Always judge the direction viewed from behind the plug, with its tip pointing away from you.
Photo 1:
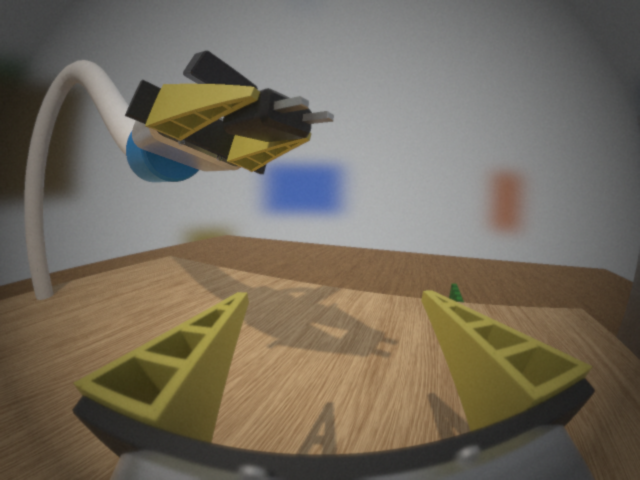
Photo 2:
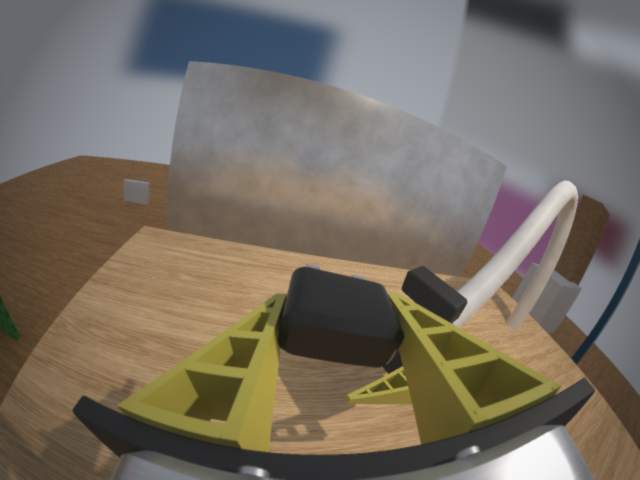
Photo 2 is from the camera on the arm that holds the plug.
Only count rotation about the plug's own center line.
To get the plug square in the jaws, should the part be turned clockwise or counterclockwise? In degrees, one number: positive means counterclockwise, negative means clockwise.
+14.6
